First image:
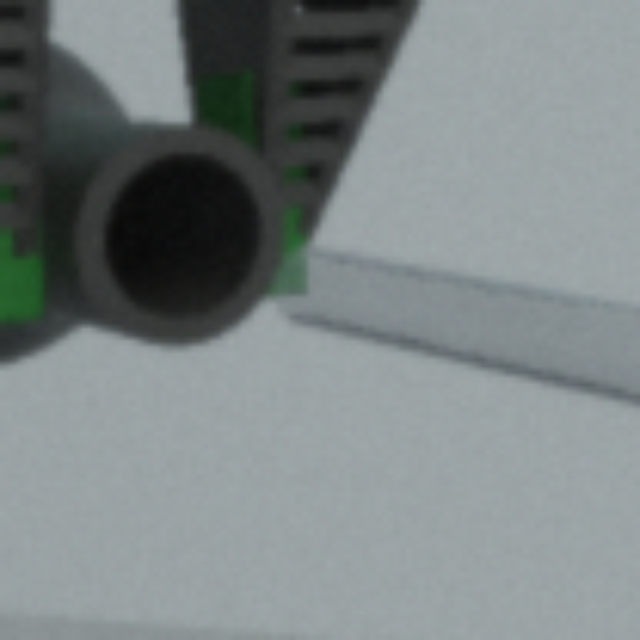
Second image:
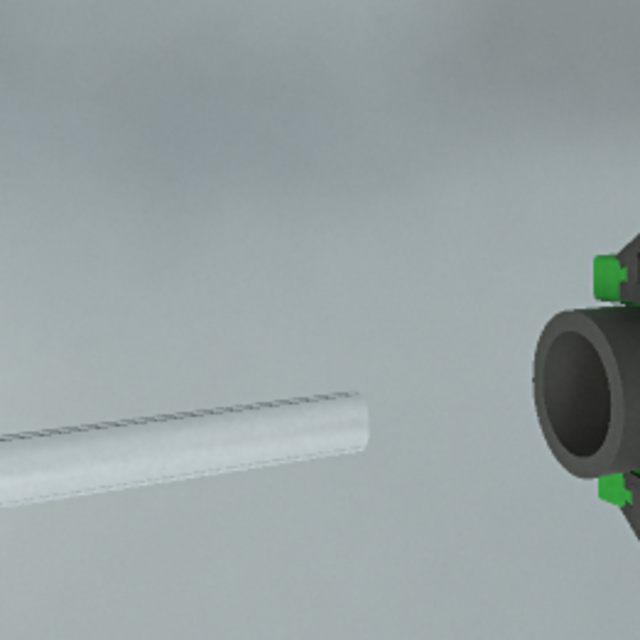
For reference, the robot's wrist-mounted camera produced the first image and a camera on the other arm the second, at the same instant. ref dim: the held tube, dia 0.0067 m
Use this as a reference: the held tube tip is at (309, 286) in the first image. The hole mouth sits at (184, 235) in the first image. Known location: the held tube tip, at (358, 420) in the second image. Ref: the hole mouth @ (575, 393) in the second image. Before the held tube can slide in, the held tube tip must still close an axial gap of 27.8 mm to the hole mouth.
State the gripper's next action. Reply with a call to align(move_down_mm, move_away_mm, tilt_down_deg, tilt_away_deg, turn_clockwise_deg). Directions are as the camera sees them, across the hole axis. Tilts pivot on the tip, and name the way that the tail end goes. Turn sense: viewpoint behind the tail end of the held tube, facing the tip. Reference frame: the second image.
align(0.5, -2.3, 0, 0, 0)
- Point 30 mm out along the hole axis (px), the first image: (319, 261)
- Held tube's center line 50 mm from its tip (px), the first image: (615, 349)
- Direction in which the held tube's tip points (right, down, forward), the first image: [-0.57, 0.04, 0.82]
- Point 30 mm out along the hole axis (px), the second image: (346, 426)
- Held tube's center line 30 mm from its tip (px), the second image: (67, 462)
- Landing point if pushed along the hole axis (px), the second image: (565, 391)
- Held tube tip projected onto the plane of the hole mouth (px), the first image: (184, 260)
